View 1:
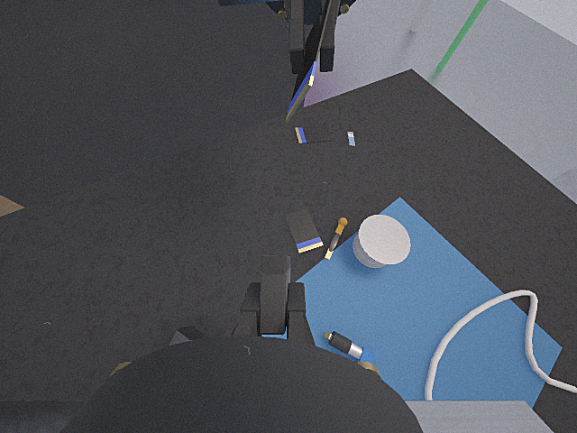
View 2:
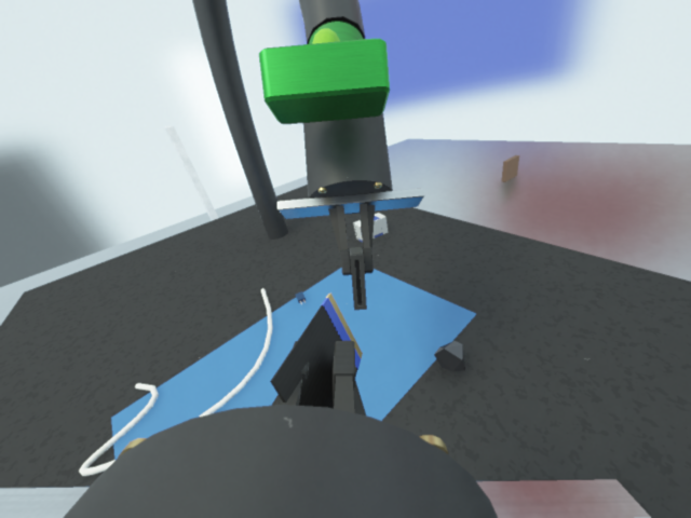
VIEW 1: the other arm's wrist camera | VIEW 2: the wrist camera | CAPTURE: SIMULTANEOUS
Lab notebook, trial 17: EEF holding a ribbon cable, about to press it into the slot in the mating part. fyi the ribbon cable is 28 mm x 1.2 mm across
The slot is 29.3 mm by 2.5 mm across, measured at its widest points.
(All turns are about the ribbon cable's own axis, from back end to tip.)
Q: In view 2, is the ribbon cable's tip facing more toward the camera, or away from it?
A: Away
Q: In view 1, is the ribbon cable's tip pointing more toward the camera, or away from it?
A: Toward
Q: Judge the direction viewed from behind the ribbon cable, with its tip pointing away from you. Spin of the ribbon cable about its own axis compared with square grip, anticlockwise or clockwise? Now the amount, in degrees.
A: Anticlockwise, 27°
